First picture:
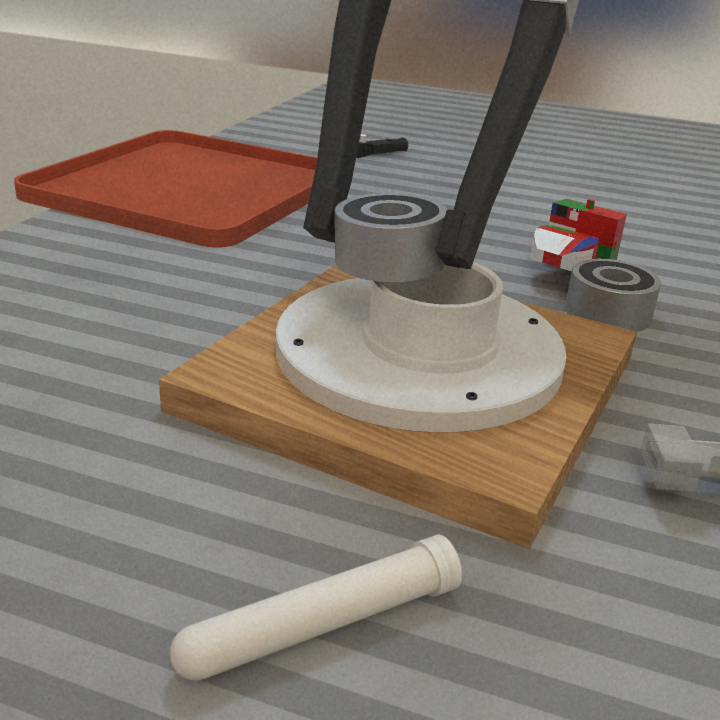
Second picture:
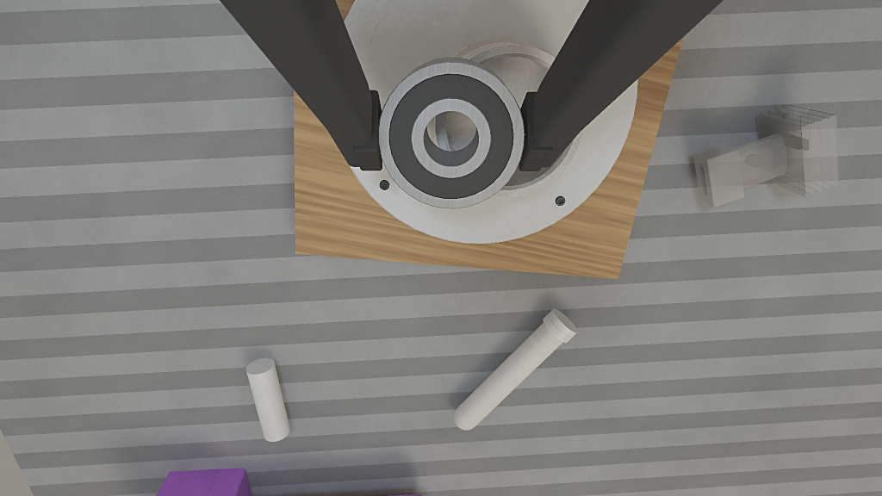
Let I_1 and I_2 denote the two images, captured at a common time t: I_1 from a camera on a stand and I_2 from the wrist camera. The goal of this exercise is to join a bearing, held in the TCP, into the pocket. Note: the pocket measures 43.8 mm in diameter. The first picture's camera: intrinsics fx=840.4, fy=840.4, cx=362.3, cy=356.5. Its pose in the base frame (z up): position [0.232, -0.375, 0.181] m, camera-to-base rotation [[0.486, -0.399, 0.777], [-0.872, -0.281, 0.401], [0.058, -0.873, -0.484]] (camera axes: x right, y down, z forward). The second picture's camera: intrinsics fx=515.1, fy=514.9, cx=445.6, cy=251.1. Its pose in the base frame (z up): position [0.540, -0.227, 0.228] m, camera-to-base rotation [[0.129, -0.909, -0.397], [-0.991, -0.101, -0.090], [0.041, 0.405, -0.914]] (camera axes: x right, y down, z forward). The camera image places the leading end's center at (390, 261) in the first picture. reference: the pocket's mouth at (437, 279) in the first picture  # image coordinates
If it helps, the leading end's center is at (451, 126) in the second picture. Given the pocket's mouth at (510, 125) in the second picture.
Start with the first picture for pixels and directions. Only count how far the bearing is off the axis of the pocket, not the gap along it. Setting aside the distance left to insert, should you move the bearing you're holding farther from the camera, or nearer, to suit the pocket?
Nearer

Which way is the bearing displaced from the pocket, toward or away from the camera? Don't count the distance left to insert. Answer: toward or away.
away

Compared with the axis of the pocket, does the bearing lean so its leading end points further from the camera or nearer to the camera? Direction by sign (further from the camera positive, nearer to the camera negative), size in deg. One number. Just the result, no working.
-1

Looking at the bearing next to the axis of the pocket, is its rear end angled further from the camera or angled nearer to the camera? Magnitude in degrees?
1° further

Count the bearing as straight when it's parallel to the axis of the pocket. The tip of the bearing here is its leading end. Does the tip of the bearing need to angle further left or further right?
Further left

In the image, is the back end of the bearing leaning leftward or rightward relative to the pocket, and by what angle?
Leftward, 3°
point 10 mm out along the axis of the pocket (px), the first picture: (440, 255)
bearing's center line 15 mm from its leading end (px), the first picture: (390, 224)
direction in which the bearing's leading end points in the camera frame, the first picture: [0.00, 0.89, 0.46]
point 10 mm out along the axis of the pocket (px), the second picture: (514, 130)
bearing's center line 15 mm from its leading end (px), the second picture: (451, 135)
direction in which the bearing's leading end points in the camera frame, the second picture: [0.02, -0.40, 0.91]
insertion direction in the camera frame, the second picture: [-0.04, -0.40, 0.91]
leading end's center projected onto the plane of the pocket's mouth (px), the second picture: (451, 124)
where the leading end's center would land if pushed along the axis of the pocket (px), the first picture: (389, 268)

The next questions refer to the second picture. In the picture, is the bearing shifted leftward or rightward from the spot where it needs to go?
It's shifted leftward.
